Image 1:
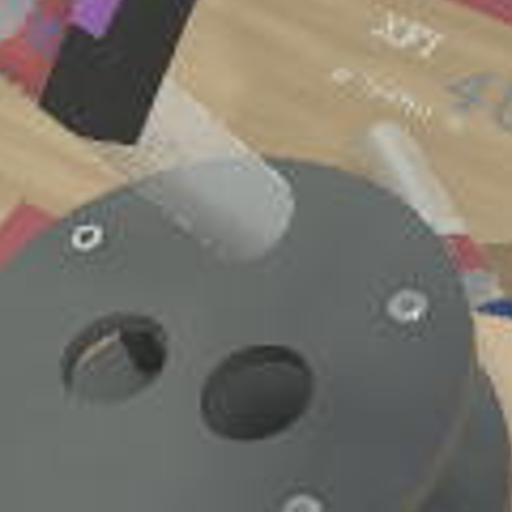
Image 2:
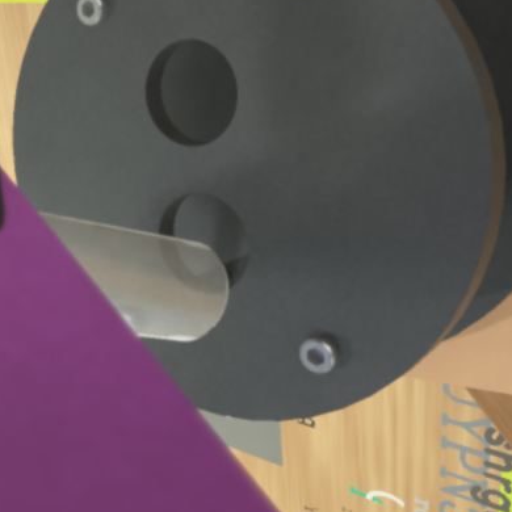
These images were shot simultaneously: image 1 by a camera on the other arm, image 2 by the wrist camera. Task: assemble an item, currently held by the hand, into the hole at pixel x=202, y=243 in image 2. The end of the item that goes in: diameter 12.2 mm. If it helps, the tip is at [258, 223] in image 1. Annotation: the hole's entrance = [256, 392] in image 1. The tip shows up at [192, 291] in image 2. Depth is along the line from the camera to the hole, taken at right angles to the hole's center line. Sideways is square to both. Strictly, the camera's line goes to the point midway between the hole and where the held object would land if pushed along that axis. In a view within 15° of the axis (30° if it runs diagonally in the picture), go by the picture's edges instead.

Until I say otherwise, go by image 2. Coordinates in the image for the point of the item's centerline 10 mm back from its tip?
[132, 282]

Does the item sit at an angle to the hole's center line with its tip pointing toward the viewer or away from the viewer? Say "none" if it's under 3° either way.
none

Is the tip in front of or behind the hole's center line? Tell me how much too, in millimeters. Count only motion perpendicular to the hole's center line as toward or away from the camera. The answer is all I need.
10.4 mm in front

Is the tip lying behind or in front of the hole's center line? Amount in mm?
10.4 mm in front

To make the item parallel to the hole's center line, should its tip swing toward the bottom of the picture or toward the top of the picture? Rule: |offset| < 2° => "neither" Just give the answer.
Up

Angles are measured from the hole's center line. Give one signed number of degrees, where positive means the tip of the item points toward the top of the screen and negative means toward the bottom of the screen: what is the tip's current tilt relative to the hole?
-23

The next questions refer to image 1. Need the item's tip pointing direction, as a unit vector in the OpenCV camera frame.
[0.63, 0.53, 0.57]

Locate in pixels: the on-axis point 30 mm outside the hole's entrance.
[186, 240]

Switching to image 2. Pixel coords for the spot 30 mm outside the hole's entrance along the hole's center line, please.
[64, 298]

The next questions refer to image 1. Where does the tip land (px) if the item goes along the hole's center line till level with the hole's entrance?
[299, 322]

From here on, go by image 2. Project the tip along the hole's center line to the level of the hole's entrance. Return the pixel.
[277, 253]

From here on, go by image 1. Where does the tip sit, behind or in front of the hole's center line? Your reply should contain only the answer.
Behind

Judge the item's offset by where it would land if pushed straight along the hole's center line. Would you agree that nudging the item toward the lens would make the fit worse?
No

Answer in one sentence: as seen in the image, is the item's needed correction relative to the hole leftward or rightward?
Its needed correction is leftward.

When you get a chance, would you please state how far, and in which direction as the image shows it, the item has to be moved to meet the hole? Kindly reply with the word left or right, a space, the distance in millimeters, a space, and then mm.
left 8.7 mm
